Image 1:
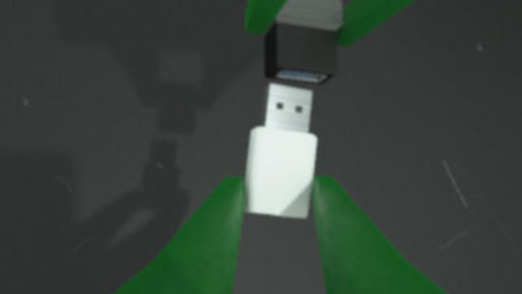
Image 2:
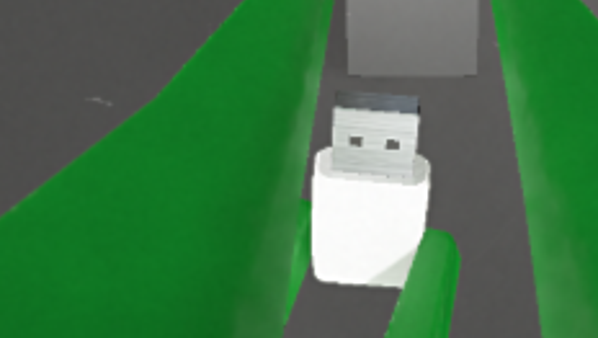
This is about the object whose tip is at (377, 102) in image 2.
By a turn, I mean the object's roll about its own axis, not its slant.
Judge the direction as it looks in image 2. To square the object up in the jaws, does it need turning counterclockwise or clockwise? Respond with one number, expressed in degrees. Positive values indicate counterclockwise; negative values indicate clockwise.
-18
